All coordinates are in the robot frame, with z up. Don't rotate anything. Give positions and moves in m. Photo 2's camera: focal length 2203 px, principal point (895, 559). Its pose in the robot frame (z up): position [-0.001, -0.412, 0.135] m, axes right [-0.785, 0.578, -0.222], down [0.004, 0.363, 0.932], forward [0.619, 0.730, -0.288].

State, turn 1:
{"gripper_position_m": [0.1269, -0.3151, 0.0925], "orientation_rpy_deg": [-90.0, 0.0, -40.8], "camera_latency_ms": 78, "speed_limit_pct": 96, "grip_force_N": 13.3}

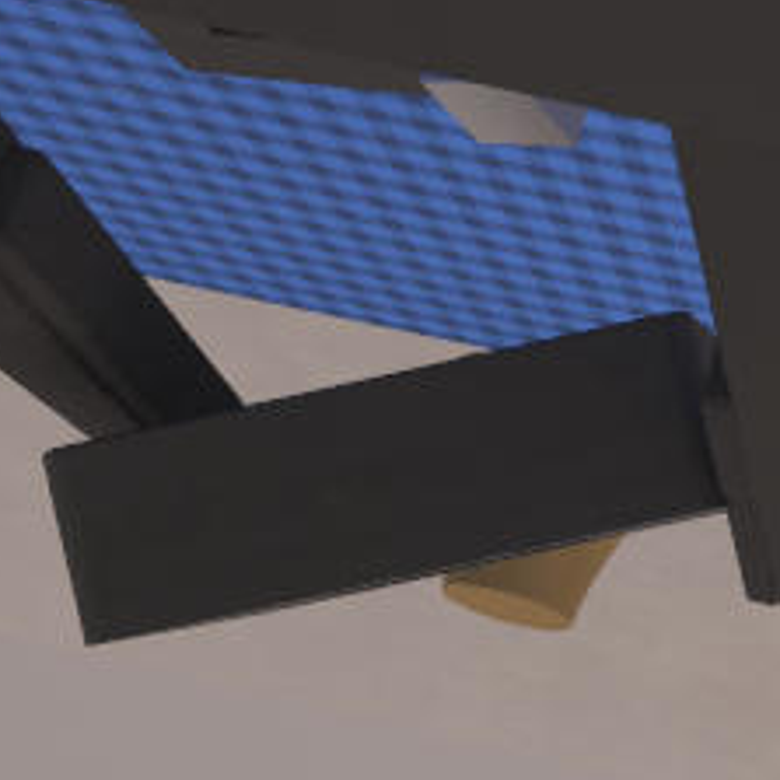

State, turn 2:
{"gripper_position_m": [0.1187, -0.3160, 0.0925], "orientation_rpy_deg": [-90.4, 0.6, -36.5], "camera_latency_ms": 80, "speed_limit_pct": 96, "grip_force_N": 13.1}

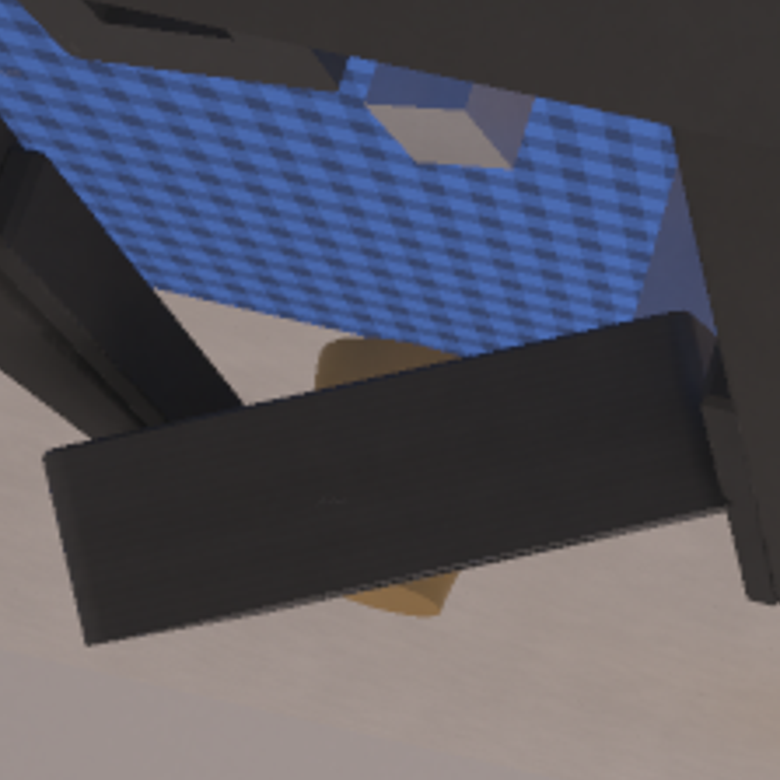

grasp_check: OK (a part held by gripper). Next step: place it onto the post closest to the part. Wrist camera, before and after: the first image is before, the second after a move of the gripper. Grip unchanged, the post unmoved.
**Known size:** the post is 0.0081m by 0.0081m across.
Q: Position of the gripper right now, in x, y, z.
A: [0.1187, -0.3160, 0.0925]
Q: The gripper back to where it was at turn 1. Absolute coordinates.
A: [0.1269, -0.3151, 0.0925]
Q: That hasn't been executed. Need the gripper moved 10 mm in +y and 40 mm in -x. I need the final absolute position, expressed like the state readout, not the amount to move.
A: [0.0787, -0.3060, 0.0925]
